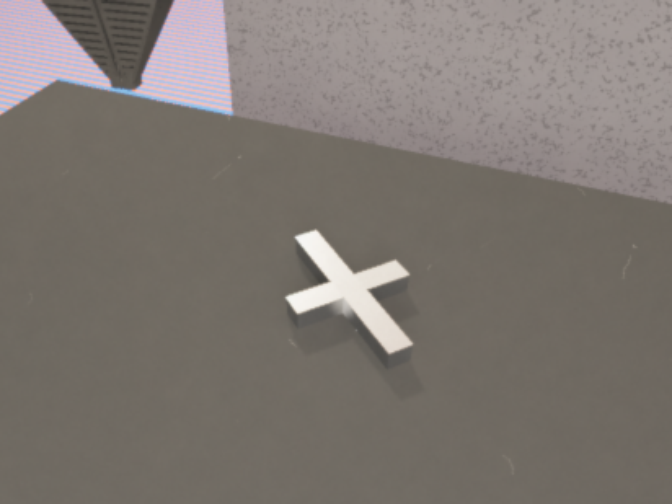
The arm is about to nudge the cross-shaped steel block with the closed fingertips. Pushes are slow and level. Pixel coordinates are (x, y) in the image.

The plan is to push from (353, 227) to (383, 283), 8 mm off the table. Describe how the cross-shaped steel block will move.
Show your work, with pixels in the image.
In the image, it goes mostly down.
The center of mass is at (348, 293).
The push's line passes right of the center of mass.
Pushing down, right of the center of mass, turns it clockwise.
Answer: It slides, and turns clockwise by about 20° (seen from above).
